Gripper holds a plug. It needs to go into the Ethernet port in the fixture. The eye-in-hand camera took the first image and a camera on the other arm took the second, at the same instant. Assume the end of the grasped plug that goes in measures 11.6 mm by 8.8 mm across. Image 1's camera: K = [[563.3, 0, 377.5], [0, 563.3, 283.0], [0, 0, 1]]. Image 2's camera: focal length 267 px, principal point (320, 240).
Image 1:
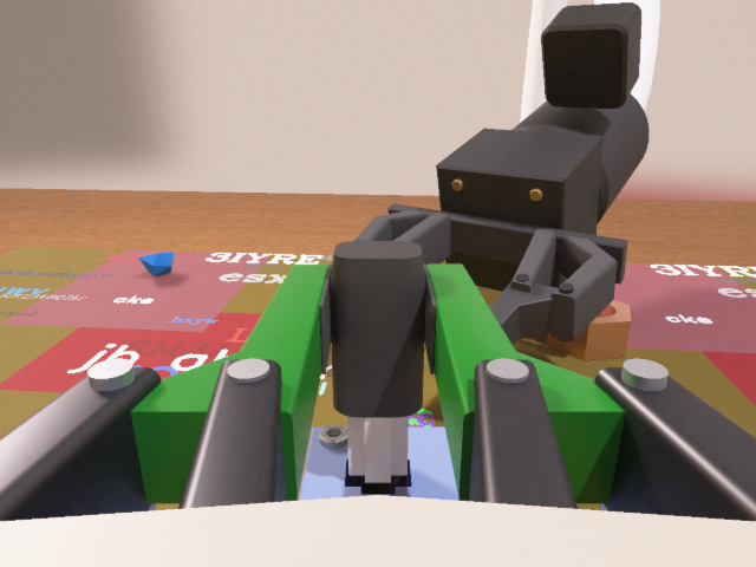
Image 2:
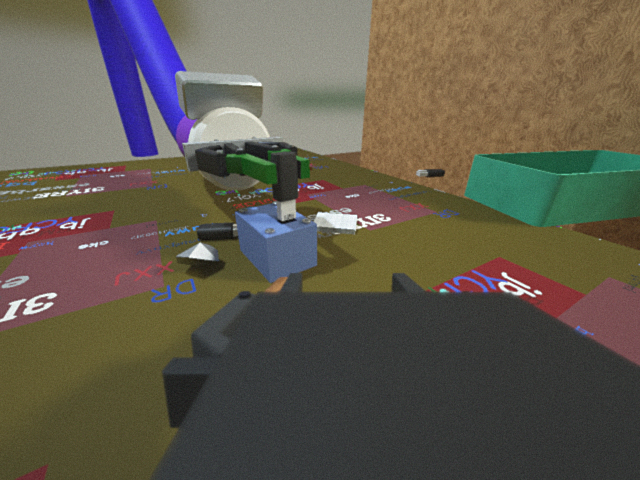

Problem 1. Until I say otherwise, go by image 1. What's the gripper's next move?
It's lined up and straight, so slide it straight in.
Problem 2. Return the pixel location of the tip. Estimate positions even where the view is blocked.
(377, 465)
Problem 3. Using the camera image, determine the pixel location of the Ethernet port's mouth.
(378, 472)
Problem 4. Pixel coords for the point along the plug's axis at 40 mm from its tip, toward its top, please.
(378, 279)
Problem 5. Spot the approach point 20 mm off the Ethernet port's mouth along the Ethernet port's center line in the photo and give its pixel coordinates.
(378, 387)
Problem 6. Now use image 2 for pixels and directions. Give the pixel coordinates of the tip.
(286, 218)
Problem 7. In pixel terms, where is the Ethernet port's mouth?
(287, 220)
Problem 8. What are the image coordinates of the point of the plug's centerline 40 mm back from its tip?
(283, 162)
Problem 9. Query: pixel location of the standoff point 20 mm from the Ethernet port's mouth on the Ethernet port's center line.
(285, 194)
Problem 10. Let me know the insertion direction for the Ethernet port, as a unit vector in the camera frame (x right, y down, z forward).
[-0.01, 0.89, 0.46]
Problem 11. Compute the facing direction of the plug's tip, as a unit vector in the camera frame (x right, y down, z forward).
[-0.01, 0.89, 0.46]
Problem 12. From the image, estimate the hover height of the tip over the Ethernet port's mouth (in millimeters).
2.0 mm
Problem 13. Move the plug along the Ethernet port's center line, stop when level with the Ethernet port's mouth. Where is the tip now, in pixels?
(286, 220)
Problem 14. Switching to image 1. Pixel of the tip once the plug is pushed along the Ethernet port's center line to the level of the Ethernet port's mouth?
(377, 473)
